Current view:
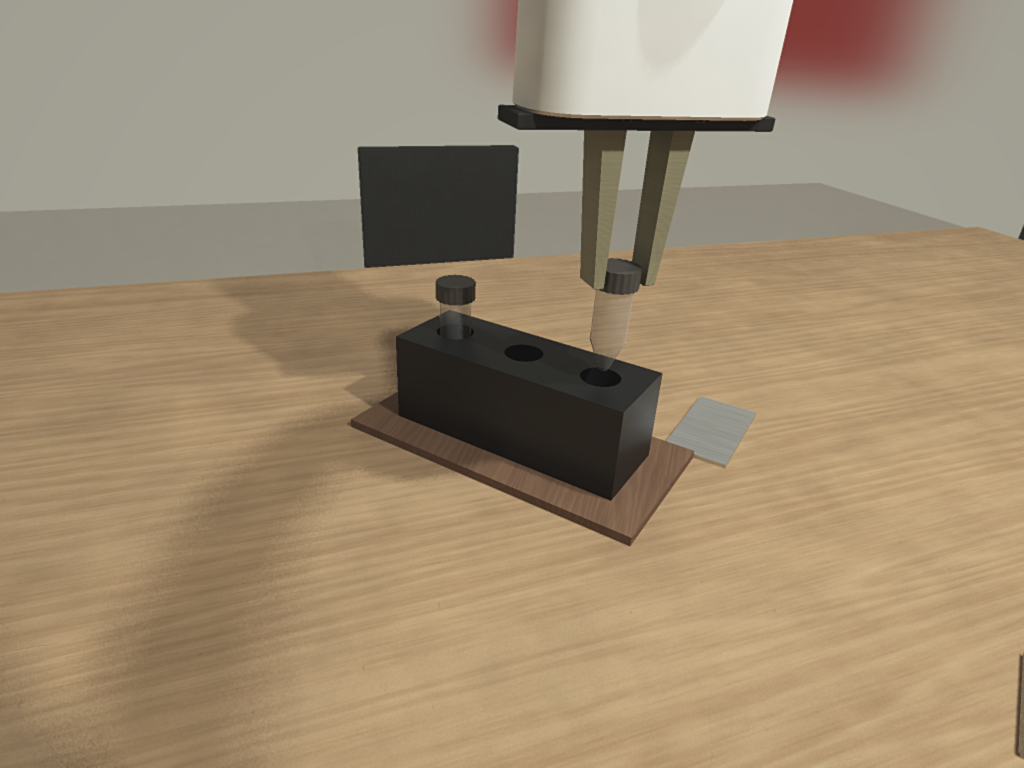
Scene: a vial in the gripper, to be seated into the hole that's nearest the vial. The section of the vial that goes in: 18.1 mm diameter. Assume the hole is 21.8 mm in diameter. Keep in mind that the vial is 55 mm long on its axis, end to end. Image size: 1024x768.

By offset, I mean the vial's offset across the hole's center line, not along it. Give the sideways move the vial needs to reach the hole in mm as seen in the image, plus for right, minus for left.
-1.0 mm
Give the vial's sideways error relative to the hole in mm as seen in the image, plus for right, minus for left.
+1.0 mm
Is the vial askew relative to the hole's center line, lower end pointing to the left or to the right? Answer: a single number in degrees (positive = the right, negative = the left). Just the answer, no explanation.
-1
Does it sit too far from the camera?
No.
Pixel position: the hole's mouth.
x=600, y=377
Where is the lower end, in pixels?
x=603, y=368
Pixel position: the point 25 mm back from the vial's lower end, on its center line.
x=609, y=324
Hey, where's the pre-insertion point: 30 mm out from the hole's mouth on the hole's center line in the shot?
x=606, y=324
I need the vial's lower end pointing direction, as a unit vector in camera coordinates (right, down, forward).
[-0.06, 0.87, 0.48]
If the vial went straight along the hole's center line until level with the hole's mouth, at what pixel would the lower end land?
x=601, y=380
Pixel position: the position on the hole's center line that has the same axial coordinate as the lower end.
x=601, y=365
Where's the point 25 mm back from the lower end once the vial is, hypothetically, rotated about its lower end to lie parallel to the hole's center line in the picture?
x=608, y=323
